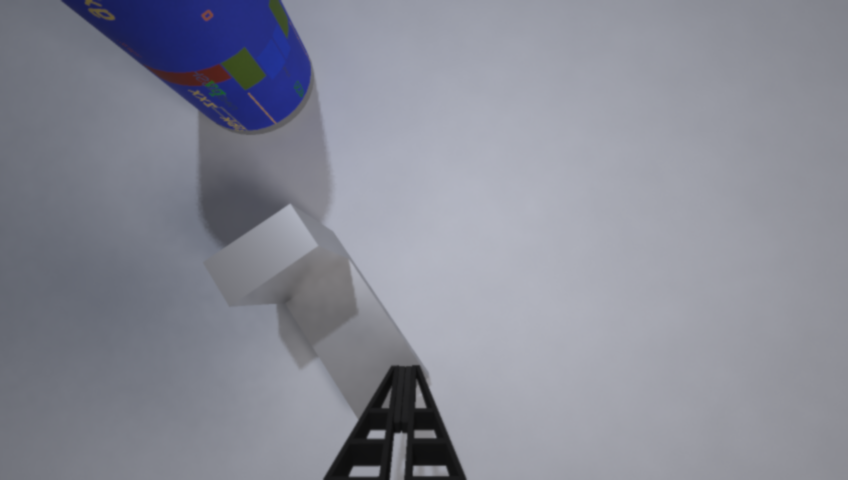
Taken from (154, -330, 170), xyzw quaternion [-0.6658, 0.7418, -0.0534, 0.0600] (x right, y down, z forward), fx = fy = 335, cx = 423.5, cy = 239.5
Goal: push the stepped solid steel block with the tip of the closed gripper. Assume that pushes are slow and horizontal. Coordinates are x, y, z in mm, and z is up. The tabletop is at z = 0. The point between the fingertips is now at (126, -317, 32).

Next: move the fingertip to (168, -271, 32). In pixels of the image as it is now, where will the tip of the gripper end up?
(284, 275)

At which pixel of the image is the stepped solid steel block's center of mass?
(318, 292)

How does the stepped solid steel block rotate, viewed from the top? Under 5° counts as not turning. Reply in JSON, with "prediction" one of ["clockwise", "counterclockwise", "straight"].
{"prediction": "straight"}

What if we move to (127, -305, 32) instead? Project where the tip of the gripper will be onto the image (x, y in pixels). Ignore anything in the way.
(375, 371)

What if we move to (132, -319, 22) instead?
(411, 349)

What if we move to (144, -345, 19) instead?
(467, 312)

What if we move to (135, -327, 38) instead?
(428, 344)

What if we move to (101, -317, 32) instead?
(412, 438)
